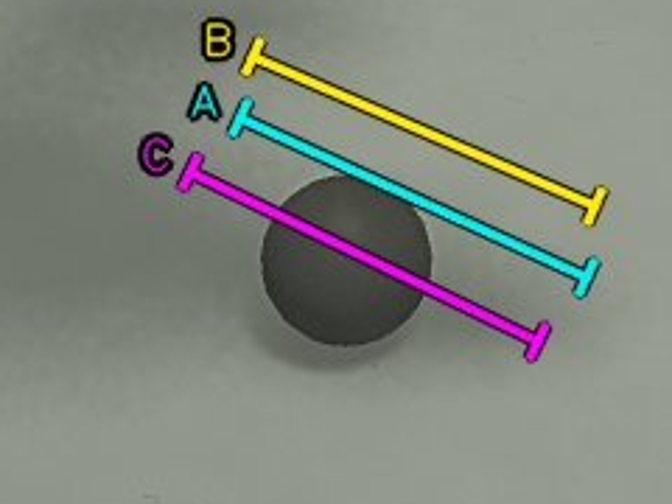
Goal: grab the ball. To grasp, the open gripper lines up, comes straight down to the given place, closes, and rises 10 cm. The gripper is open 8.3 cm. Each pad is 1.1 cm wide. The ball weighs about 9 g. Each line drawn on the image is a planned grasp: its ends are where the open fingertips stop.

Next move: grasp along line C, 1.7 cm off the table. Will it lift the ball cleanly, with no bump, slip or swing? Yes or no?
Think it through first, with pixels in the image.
Open fingertips: [190, 171] and [537, 341]
Way in: clear.
The fingers overlap it by 1.4 cm from their tips.
Width at the pads: 2.9 cm
Once gripped, the pads press on it about 10° from head-on.
Weight: about 9 g
Center of mass: [346, 260], 0.1 cm horizontally from the middle of where it's gripped
The pads can hold that.
Answer: Yes
